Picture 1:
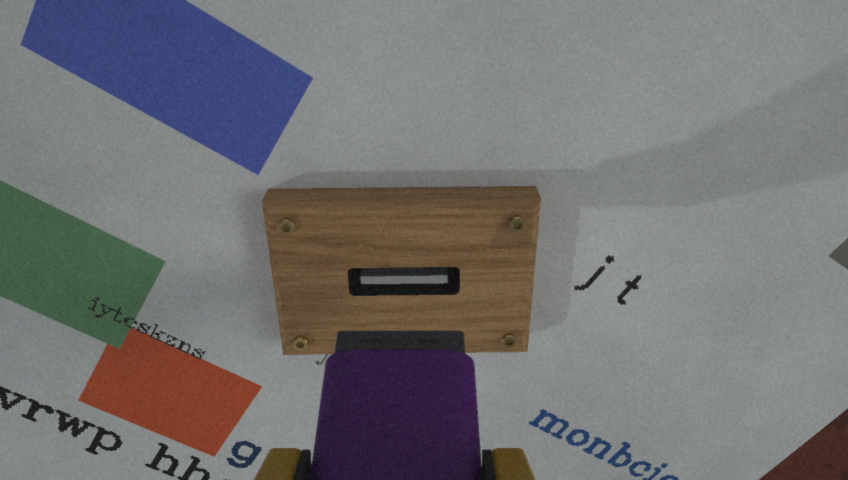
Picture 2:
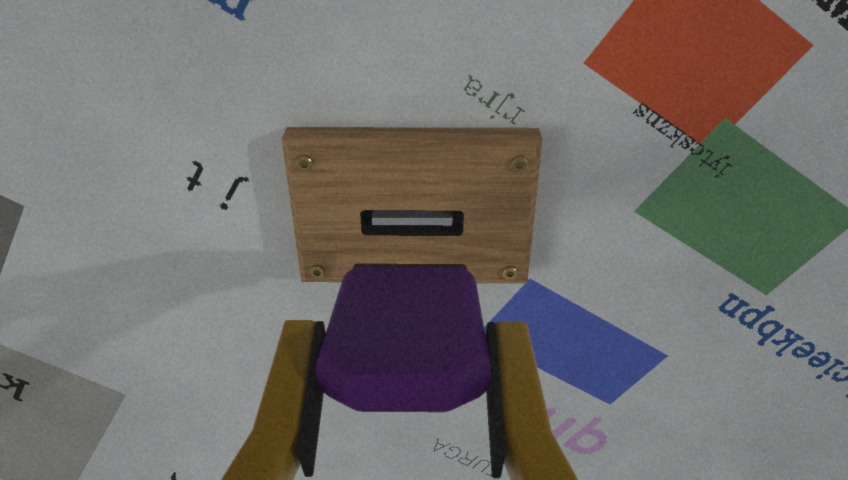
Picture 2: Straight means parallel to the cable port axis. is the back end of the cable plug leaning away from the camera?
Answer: no
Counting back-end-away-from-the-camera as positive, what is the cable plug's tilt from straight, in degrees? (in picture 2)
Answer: -14 degrees
